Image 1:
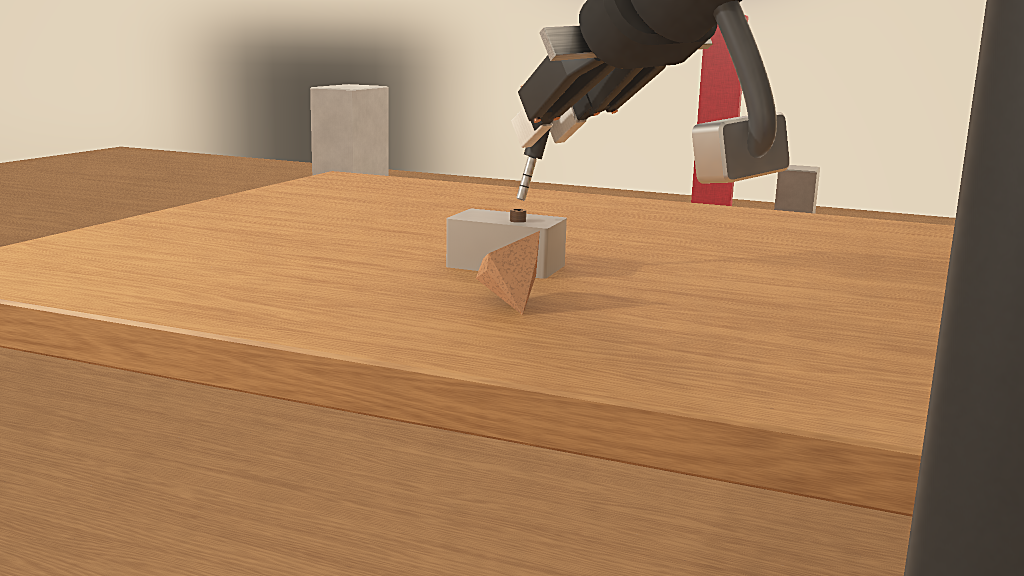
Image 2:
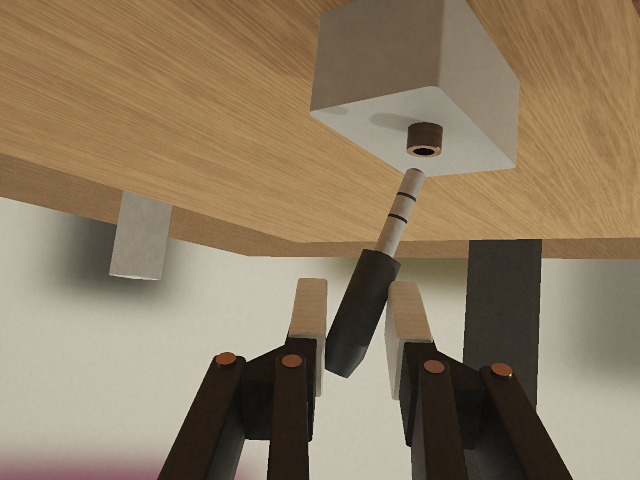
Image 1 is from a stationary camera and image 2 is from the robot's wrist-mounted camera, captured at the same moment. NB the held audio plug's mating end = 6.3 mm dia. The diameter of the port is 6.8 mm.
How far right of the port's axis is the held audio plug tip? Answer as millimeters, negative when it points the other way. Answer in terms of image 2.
-1.7
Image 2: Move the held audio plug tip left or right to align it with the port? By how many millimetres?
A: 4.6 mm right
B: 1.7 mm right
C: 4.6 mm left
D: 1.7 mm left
B
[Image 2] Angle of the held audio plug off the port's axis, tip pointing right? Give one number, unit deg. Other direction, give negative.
17
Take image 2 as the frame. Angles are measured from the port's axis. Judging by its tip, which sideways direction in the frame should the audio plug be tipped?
Left
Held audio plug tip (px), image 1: [520, 200]
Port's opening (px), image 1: [518, 209]
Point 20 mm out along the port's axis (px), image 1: [519, 180]
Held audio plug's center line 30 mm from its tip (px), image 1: [532, 156]
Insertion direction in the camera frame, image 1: [-0.03, 0.97, 0.26]
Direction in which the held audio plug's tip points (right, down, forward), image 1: [-0.27, 0.96, 0.09]
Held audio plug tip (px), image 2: [416, 171]
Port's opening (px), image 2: [423, 151]
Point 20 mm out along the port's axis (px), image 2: [419, 212]
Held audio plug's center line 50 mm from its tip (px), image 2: [357, 317]
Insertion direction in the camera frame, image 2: [0.10, -0.98, 0.16]
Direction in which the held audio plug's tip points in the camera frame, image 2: [0.39, -0.91, 0.15]
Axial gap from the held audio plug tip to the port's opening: 6.6 mm
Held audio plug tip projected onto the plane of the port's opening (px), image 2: [418, 151]
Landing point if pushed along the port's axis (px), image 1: [520, 209]
